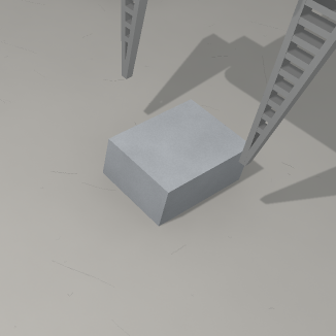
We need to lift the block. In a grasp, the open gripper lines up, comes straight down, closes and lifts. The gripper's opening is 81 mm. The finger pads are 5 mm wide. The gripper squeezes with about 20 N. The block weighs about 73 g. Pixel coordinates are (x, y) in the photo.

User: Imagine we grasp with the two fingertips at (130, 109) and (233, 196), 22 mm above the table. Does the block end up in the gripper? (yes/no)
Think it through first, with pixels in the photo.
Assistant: Way in: clear.
The fingers overlap it by 5 mm from their tips.
Width at the pads: 46 mm
Once gripped, the pads press on it head-on.
Weight: about 73 g
Center of mass: (175, 159), 1 mm horizontally from the middle of where it's gripped
The pads can hold that.
Answer: yes
